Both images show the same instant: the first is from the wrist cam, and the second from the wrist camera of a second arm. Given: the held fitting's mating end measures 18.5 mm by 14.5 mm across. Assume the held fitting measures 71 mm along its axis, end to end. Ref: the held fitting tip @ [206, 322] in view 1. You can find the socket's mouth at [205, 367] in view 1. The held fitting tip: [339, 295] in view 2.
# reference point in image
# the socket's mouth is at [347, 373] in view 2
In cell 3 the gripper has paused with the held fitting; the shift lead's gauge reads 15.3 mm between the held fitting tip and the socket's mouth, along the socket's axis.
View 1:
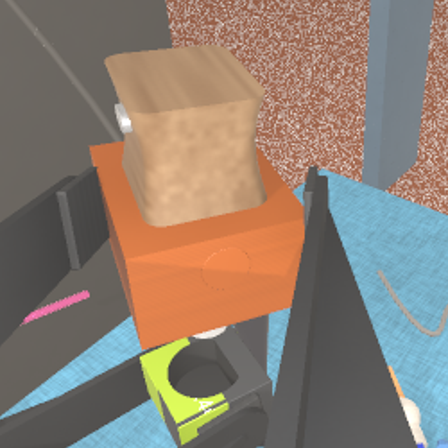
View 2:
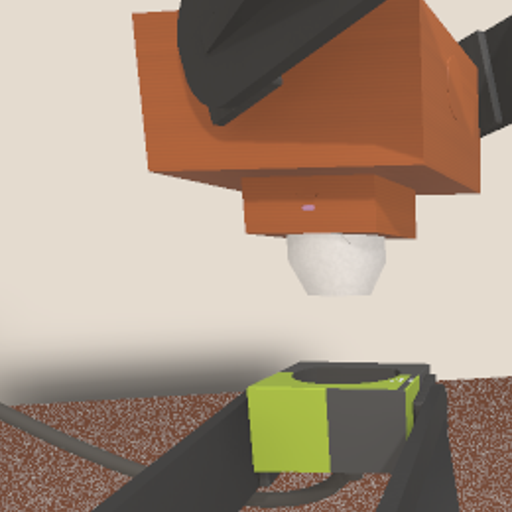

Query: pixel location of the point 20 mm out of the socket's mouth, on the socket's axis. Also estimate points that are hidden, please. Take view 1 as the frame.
[197, 318]

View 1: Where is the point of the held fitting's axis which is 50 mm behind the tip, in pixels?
[190, 162]

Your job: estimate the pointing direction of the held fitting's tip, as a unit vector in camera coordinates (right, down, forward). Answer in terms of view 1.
[-0.05, 0.83, 0.56]

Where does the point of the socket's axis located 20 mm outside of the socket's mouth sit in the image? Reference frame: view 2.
[342, 271]

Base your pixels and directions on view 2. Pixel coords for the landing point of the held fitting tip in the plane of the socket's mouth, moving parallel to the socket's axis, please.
[343, 371]

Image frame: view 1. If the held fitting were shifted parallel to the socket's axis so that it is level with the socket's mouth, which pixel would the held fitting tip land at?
[212, 359]

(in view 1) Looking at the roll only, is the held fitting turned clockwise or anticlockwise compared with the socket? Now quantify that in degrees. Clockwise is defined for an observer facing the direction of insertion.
Clockwise, 8.4°

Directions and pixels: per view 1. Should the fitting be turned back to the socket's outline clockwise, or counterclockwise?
counterclockwise

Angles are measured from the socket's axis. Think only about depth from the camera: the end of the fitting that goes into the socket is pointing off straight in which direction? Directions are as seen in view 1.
Toward the camera

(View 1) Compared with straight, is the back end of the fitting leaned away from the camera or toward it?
Away from the camera

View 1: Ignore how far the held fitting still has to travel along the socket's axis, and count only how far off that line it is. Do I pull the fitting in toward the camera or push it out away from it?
Pull it in toward the camera, 2.3 mm.

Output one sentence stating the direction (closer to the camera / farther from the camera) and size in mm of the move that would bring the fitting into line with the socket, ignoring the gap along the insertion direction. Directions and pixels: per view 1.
Move it 2.3 mm closer to the camera.

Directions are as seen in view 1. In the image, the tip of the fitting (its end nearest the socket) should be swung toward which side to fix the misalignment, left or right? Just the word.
right

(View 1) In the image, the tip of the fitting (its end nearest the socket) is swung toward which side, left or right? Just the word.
left
